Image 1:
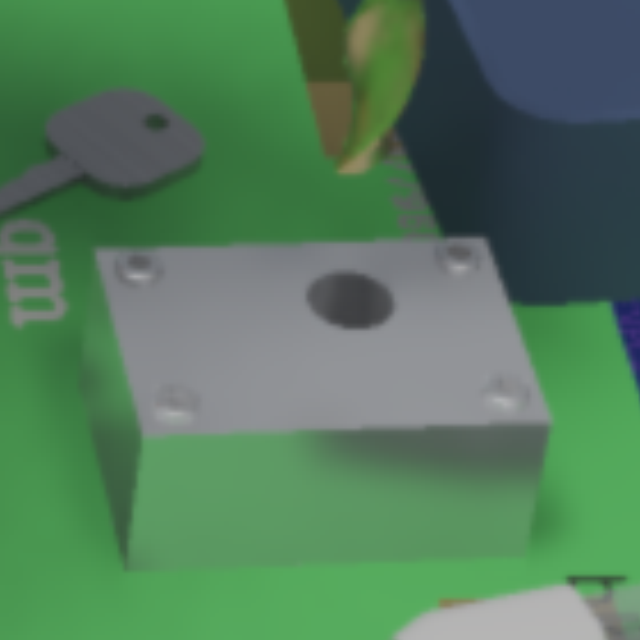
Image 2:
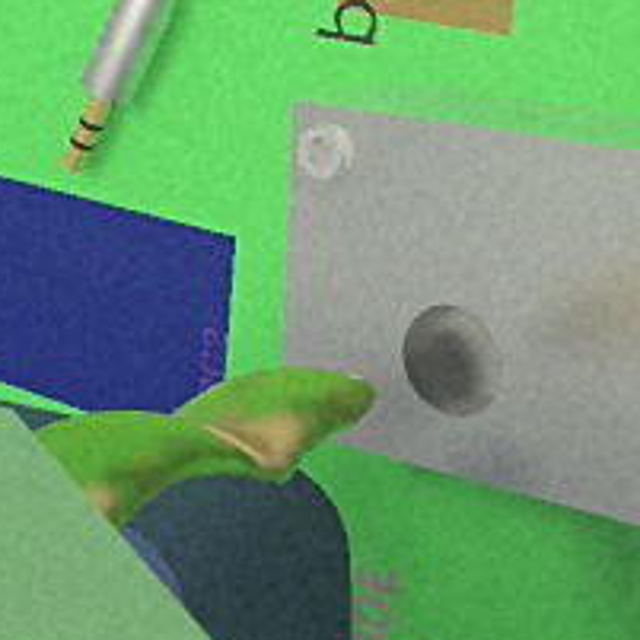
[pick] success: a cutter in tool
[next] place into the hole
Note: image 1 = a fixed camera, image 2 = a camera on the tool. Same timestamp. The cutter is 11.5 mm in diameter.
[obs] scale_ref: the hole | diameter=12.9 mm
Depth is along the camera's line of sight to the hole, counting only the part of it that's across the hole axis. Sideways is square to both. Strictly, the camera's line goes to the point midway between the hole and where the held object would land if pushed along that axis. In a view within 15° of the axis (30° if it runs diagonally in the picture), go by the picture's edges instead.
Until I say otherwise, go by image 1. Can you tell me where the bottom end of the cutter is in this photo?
[364, 155]
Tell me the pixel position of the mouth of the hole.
[350, 300]
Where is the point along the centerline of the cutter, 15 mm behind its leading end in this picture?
[377, 74]
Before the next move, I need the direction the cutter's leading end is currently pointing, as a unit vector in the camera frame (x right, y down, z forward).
[-0.02, 0.78, 0.63]
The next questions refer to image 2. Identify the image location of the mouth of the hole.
[451, 360]
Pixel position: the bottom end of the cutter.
[332, 408]
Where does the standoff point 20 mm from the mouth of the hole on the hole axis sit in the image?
[358, 393]
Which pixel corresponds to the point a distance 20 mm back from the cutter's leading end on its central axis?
[223, 440]
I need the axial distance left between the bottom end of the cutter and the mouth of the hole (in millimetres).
27
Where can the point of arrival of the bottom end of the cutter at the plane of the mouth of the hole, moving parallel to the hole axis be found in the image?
[464, 362]
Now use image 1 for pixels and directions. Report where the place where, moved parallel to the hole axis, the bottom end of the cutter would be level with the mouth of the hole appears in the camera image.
[340, 301]
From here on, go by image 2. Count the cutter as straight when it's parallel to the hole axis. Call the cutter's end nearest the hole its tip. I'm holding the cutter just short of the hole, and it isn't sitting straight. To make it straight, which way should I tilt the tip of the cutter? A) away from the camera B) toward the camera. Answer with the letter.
B
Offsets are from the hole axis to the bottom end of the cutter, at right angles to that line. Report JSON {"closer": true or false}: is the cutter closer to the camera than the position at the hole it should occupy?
{"closer": true}
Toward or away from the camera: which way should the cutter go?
Away from the camera
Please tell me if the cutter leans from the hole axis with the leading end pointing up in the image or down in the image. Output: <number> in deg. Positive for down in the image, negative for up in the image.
1.6
